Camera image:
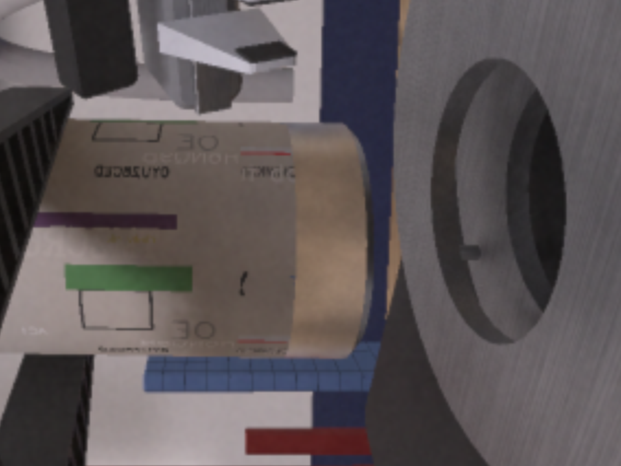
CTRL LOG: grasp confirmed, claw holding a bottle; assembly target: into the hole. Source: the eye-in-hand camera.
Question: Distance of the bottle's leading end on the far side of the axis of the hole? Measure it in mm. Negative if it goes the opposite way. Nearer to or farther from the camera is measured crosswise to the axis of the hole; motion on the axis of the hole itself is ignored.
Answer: 8
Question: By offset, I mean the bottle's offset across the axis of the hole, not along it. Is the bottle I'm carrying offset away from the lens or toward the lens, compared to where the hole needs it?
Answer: It's offset away from the lens.
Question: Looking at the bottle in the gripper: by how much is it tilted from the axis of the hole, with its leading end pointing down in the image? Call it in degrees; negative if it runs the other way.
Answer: 0.9
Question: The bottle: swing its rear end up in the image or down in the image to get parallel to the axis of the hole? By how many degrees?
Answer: 0.9° down
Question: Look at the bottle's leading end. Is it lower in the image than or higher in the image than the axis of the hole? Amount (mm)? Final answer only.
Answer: 9 mm lower
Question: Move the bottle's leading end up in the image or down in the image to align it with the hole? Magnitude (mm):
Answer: 9 mm up
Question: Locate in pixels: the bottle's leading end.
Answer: [345, 238]
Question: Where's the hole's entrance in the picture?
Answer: [482, 199]
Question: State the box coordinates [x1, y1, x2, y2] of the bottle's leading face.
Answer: [326, 132, 374, 348]
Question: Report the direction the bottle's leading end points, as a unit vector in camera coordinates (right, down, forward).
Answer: [1.00, 0.02, 0.00]
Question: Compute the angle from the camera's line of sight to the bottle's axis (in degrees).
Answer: 77.6
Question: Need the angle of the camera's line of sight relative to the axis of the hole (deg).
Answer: 65.3
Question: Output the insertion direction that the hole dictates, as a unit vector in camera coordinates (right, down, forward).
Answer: [1.00, 0.00, 0.01]
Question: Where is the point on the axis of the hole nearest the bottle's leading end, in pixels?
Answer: [353, 199]
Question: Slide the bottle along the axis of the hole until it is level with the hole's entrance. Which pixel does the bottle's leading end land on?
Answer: [468, 238]
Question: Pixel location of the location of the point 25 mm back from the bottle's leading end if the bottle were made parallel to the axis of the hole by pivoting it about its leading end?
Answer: [240, 238]
